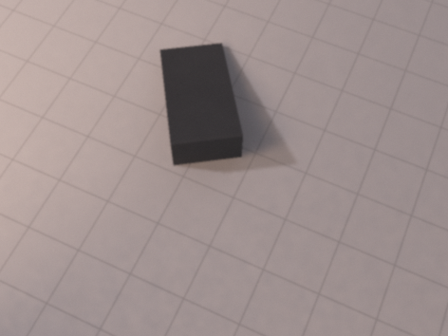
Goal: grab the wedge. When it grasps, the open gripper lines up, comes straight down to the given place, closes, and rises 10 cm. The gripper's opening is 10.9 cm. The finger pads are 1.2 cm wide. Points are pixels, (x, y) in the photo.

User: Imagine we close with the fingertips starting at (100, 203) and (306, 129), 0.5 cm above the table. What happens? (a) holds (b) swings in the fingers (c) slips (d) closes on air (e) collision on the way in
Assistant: c
